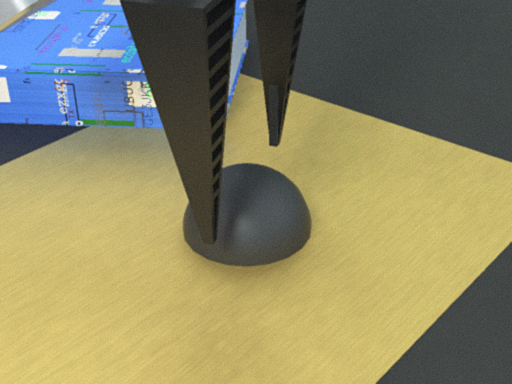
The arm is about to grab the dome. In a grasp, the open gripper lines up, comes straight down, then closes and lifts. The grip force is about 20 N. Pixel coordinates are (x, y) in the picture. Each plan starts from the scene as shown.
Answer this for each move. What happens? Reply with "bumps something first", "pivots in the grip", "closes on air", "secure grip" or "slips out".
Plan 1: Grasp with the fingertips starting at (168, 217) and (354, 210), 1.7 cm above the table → slips out
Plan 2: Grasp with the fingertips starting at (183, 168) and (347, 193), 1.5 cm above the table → slips out
